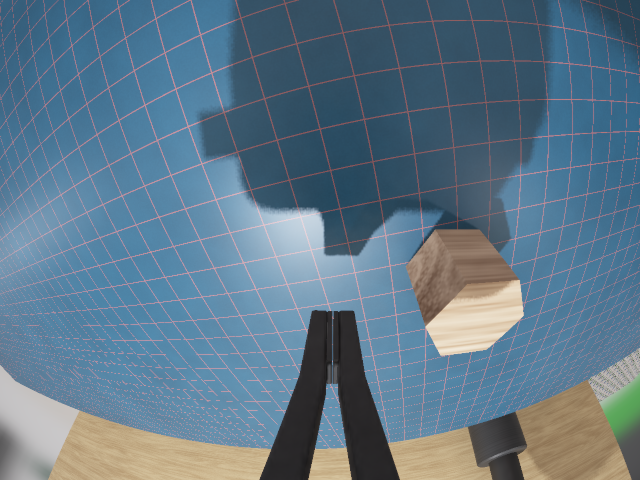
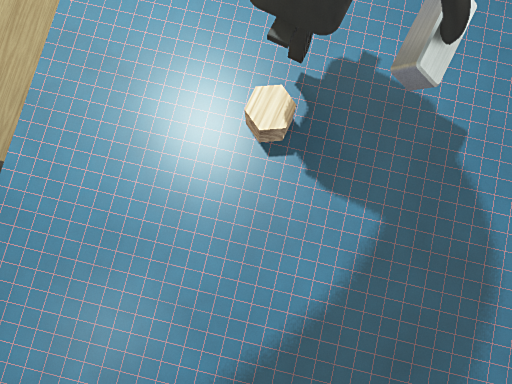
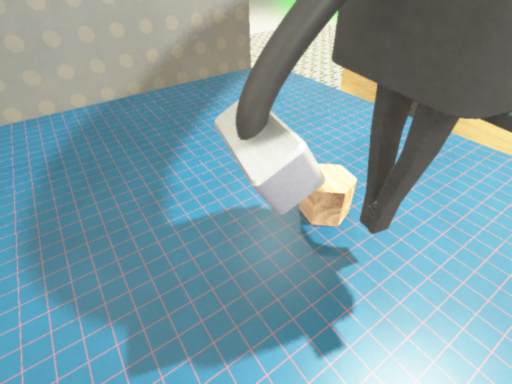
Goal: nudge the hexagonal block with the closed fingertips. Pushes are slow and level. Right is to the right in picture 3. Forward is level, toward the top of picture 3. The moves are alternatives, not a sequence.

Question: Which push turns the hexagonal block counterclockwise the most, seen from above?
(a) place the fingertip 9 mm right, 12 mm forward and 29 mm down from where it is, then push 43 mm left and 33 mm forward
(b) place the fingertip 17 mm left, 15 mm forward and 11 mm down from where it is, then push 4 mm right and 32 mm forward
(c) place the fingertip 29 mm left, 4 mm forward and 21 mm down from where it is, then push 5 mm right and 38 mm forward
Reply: (b)
